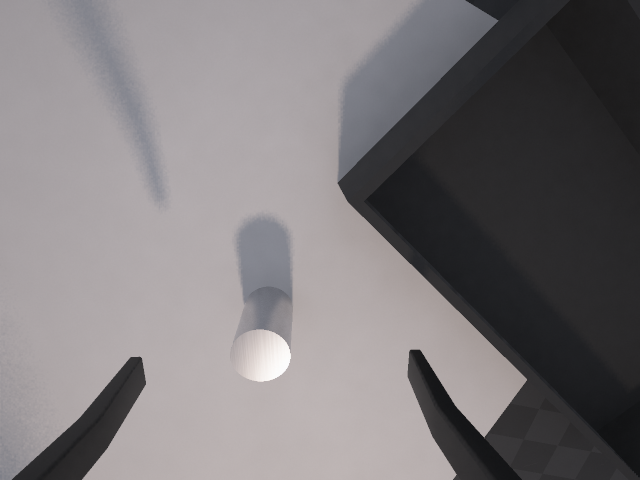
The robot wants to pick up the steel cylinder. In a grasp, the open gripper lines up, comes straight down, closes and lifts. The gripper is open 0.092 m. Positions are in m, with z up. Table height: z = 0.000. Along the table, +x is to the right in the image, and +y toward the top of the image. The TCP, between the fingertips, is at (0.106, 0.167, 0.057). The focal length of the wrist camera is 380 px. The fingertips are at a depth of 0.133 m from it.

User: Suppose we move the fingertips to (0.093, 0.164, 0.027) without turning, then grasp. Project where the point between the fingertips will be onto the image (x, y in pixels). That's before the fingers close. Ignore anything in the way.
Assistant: (252, 329)

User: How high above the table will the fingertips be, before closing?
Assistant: 0.027 m

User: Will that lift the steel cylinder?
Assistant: Yes
